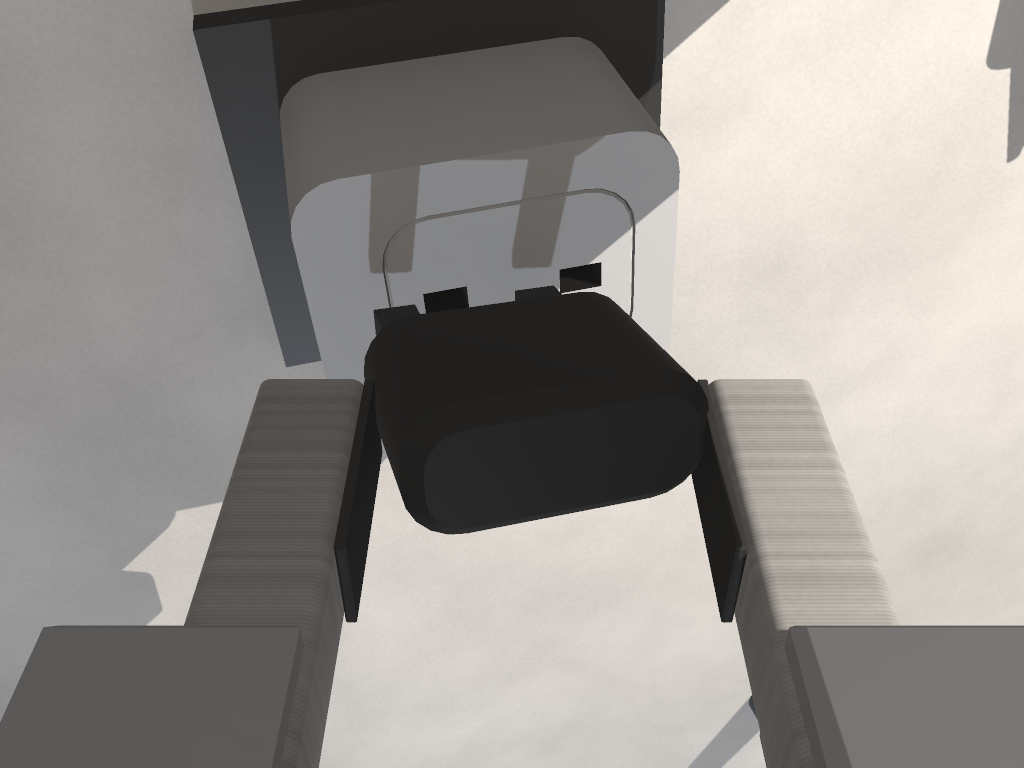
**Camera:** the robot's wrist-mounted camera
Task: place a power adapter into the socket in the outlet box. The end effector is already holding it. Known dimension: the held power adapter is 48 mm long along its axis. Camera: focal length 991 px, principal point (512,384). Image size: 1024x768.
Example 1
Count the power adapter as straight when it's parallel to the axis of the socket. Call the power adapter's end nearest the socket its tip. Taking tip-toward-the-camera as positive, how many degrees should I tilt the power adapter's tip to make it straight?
12 degrees
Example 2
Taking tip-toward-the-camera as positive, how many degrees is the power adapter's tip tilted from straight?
-12 degrees
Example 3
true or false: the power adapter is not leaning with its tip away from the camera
false
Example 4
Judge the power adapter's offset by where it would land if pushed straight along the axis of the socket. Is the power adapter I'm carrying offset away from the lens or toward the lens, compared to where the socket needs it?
It's offset toward the lens.
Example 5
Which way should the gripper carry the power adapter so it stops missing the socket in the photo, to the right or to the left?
It should carry it to the right.
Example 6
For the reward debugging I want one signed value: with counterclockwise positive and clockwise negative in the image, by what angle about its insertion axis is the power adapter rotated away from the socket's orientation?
-5°
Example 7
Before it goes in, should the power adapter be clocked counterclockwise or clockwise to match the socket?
counterclockwise
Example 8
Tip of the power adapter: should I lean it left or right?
Right.
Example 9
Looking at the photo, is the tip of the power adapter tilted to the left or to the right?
To the left.
